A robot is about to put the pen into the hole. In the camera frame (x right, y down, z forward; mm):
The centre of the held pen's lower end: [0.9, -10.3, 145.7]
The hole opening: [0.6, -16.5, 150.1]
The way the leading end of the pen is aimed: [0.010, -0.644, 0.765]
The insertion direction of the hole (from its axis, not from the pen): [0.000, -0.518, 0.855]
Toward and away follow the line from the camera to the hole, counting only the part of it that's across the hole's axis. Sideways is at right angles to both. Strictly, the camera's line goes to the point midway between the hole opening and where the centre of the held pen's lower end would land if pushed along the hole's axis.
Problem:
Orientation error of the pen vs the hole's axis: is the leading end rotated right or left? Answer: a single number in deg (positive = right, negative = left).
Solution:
1
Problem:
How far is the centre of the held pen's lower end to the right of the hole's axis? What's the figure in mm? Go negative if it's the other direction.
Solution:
0.3
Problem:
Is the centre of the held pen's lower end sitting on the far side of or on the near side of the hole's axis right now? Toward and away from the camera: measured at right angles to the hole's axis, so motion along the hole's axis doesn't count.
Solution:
far side
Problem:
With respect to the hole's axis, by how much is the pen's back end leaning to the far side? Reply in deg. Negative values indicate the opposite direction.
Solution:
9
